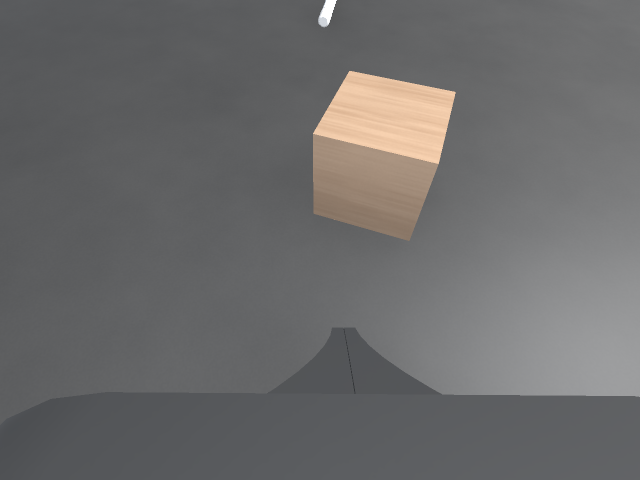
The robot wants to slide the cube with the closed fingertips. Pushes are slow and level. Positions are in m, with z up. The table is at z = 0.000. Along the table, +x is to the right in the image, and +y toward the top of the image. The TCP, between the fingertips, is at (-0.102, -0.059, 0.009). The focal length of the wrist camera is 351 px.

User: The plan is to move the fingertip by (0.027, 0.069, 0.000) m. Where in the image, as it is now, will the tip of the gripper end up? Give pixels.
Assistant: (400, 179)

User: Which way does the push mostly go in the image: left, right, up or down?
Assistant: up

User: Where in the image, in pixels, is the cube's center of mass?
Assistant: (379, 156)

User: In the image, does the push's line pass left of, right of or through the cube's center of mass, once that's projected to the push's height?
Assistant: Right of it

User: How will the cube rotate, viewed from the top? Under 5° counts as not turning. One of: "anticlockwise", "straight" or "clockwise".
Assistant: anticlockwise
